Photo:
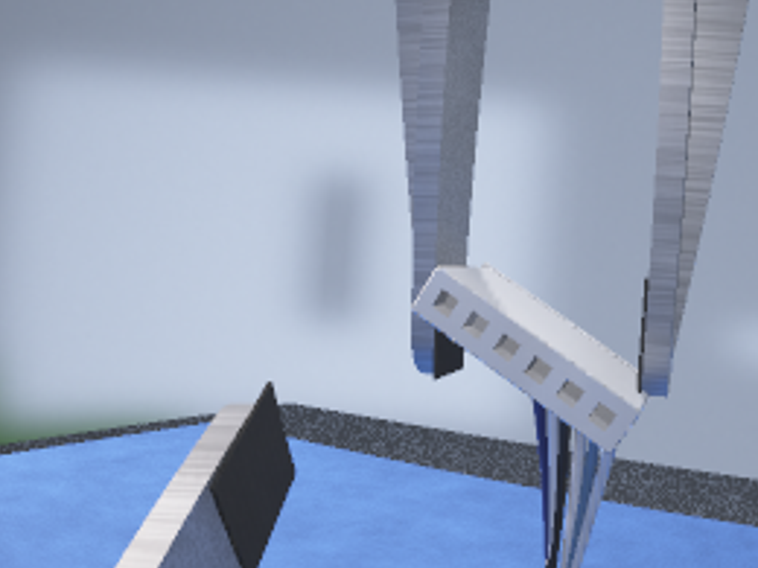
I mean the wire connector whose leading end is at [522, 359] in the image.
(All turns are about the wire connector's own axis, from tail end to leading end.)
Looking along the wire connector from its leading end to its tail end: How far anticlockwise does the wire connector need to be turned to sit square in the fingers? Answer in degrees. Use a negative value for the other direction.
31
